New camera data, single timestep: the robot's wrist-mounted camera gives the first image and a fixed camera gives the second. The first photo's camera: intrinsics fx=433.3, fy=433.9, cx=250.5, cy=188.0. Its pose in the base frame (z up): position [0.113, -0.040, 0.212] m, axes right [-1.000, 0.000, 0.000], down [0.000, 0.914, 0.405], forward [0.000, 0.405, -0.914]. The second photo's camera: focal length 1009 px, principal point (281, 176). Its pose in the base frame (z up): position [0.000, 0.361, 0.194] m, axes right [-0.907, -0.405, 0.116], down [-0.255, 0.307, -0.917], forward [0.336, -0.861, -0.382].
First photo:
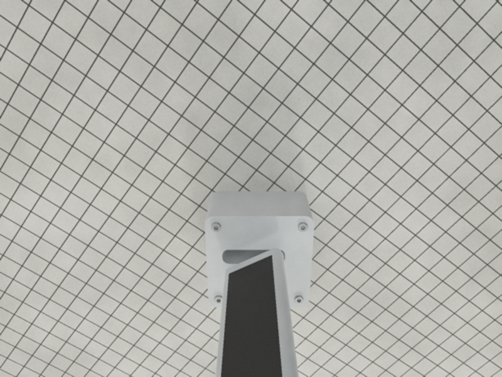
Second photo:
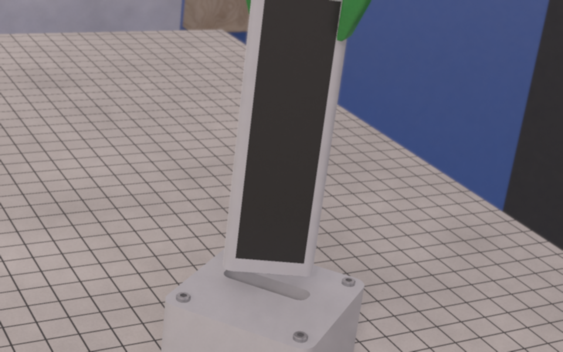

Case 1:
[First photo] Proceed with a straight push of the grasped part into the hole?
Not yet. Turn the grasped part 27° clockwise, as seen from its rear end. Then guide it straight in.
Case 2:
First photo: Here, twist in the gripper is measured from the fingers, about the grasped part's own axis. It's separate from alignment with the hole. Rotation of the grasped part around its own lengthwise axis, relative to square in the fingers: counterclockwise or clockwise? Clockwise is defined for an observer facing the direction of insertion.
counterclockwise
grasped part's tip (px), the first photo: (253, 264)
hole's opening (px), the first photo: (253, 256)
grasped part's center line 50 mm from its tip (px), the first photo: (254, 338)
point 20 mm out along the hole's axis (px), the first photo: (253, 280)
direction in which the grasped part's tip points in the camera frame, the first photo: [0.00, -0.41, 0.91]
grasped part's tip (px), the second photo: (267, 268)
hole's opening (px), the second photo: (266, 283)
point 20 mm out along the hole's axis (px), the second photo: (273, 231)
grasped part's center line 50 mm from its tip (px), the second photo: (285, 130)
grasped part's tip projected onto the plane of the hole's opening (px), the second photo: (265, 284)
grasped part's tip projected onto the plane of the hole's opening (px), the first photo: (253, 257)
